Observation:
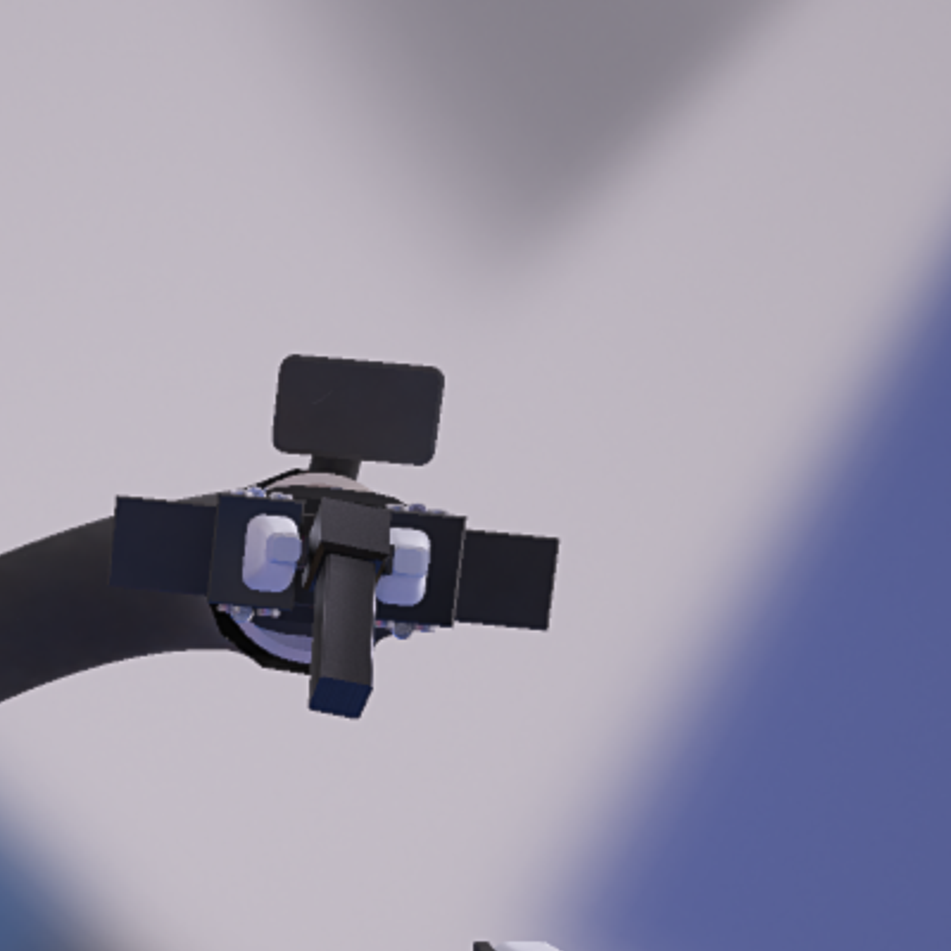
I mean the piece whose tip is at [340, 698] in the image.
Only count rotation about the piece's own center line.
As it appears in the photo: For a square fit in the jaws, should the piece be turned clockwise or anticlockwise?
anticlockwise
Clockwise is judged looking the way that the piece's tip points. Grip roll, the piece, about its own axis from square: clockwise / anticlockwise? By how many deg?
anticlockwise, 8°
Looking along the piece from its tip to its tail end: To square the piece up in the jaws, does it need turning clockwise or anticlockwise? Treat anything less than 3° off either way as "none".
anticlockwise
